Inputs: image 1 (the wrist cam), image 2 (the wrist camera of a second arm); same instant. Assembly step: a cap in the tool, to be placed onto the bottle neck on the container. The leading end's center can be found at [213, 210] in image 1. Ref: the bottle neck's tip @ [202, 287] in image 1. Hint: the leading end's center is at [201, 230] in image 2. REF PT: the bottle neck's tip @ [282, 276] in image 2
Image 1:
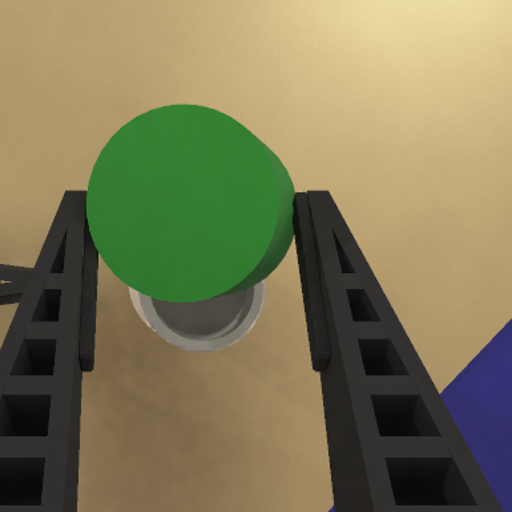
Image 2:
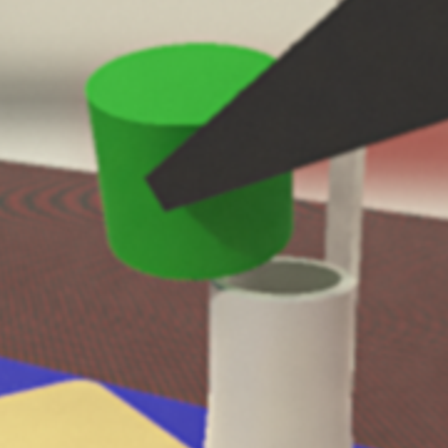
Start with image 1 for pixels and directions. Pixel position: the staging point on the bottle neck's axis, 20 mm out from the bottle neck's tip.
[211, 291]
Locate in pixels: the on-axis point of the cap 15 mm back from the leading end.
[191, 204]
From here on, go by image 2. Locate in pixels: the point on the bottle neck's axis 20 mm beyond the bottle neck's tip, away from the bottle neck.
[285, 134]
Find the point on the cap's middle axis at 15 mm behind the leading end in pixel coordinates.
[193, 133]
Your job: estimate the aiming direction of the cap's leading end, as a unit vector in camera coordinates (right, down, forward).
[0.02, 0.75, 0.66]
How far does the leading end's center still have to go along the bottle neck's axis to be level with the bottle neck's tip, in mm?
5.7 mm
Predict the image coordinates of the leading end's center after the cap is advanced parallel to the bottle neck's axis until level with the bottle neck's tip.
[201, 268]
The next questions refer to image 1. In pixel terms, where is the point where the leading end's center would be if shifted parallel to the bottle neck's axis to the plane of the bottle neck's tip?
[210, 212]
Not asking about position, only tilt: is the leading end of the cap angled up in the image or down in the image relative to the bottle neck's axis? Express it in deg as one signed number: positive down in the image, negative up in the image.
0
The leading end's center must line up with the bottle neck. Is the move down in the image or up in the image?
down
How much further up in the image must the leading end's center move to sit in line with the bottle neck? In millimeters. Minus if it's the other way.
-12.3
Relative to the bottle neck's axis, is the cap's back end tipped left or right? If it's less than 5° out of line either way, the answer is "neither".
left
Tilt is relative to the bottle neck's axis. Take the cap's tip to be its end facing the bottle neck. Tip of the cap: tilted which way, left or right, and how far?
16° to the right
